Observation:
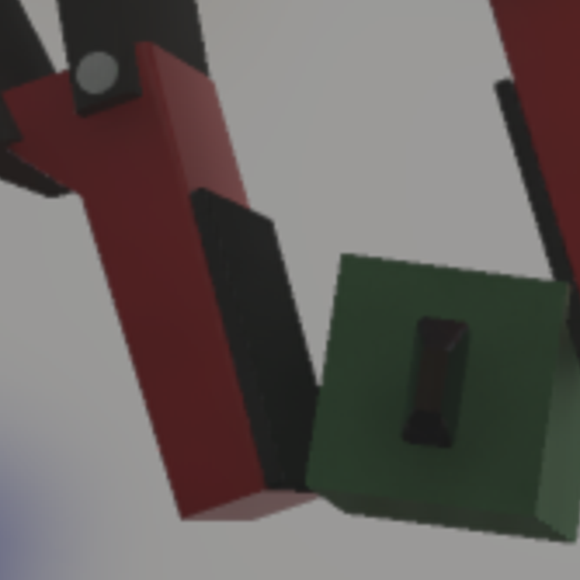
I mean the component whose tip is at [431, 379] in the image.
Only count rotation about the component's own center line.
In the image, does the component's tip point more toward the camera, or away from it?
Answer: toward
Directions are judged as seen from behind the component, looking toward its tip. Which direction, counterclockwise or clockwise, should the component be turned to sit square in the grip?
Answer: clockwise
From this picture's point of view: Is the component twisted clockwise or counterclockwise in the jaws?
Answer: clockwise
